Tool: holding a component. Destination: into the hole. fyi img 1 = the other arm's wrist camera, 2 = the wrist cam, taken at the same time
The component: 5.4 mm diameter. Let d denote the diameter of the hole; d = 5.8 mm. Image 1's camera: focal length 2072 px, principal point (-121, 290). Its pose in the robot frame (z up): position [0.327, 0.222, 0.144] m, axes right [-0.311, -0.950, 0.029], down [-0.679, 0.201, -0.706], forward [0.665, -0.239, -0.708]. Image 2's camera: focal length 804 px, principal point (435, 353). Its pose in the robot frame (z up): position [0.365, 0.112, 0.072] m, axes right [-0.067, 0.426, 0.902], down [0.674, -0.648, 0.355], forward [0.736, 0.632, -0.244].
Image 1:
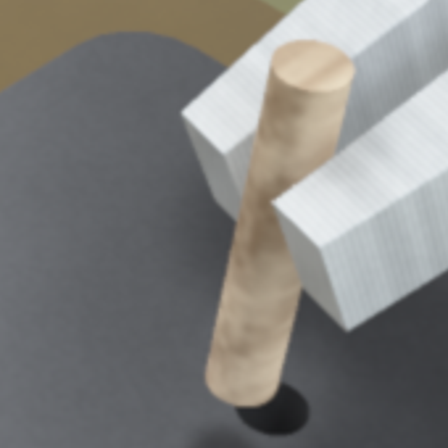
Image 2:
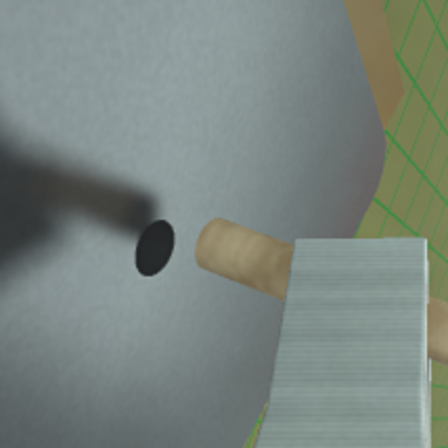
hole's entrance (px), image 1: (272, 407)
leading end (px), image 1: (241, 379)
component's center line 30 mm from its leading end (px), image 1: (311, 69)
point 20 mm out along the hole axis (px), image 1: (318, 218)
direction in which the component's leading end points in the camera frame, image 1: [-0.03, 0.71, 0.71]
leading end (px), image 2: (212, 243)
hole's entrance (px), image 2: (155, 248)
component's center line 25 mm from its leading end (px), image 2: (439, 331)
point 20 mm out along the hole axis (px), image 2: (333, 319)
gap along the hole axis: 4.2 mm
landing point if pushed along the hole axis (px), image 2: (176, 229)
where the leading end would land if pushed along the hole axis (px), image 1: (233, 416)
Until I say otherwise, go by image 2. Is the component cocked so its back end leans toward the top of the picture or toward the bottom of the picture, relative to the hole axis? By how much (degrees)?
0°
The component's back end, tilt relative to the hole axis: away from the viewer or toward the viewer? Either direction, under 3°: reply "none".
none
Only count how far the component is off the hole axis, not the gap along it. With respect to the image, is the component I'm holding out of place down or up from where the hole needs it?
up
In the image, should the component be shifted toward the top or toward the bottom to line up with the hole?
Toward the bottom
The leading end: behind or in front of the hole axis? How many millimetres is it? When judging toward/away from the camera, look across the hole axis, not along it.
behind, 2.2 mm
